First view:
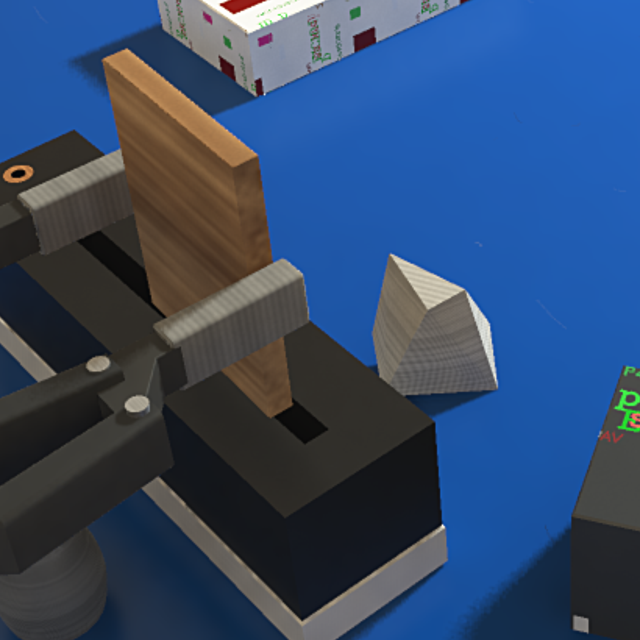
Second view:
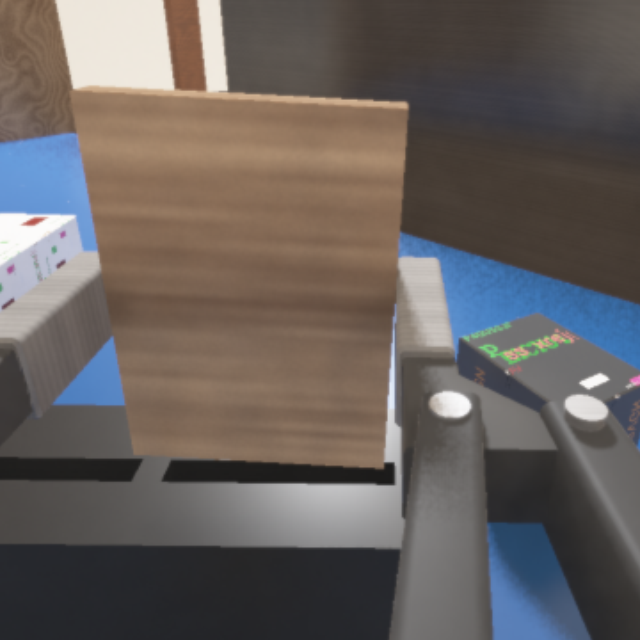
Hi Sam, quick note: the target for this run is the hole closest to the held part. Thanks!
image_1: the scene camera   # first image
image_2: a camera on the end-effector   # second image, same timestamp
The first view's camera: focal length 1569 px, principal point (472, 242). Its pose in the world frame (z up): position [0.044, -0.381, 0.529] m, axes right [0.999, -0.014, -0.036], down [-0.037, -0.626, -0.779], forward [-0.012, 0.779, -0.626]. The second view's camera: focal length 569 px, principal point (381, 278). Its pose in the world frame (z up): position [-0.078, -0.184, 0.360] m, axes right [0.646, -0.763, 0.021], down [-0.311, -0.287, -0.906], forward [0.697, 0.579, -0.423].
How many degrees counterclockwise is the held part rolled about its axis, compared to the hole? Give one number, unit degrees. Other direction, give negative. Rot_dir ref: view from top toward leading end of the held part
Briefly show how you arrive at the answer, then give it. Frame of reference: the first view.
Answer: Across its leading end, its midline runs from (208, 358) to (231, 346)
Matched to the hole, that would run from (209, 358) to (231, 346)
So it's rolled about 2° clockwise
Answer: -2
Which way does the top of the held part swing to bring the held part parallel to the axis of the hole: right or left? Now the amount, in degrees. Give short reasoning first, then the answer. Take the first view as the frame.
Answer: Leading end at (220, 352)
50 mm back along its center line: (191, 188)
If it were straight, that would be at (188, 184)
The difference has a component of 1.9 px right
At about 4.64 px/mm, that's 1.9 / 4.64 = 0.4 mm
Its top leans asin(0.4 / 50) = 0° that way
Answer: 0 deg
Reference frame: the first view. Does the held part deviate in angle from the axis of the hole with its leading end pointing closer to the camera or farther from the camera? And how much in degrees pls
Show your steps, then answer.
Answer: If it were straight, the held part would be seen about 48° from end-on
It's seen about 47° from end-on
Its top leans 48 - 47 = 1° closer to the camera, so its leading end points farther from the camera
Answer: 1 deg farther
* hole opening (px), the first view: (252, 380)
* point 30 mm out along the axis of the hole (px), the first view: (236, 286)
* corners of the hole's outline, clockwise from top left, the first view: (181, 334), (204, 321), (329, 429), (304, 444)
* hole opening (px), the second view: (280, 471)
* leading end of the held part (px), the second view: (262, 451)
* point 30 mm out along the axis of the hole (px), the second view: (273, 361)
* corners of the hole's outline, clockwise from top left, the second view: (171, 459), (394, 462), (395, 485), (160, 482)
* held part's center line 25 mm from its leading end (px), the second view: (256, 351)
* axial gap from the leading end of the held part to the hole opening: 11.4 mm
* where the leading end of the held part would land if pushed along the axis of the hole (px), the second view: (265, 491)
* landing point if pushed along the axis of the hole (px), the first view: (226, 387)
